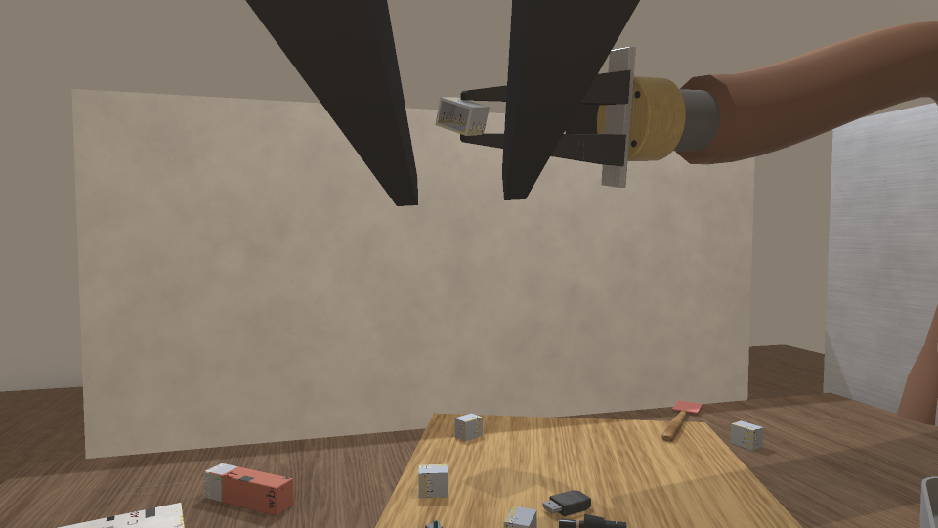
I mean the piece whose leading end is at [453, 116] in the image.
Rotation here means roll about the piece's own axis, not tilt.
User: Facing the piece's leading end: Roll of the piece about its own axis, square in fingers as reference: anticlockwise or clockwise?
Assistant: clockwise
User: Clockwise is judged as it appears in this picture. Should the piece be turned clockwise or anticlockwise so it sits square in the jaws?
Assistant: anticlockwise
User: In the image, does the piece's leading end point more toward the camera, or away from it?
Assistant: toward
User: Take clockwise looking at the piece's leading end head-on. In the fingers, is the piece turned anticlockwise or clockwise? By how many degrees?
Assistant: clockwise, 15.2°
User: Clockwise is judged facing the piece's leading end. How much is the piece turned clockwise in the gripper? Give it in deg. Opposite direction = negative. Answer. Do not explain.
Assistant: +15.2
